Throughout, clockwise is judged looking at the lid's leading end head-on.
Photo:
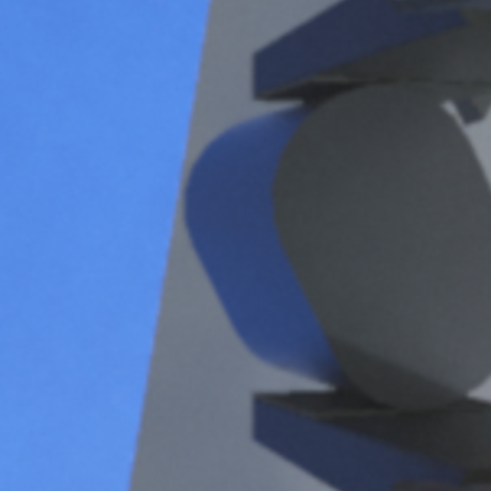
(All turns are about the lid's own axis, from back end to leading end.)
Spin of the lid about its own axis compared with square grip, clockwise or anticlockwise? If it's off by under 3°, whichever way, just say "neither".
clockwise
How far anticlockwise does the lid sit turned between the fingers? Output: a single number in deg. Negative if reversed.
-28
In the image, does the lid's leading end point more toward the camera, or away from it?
away
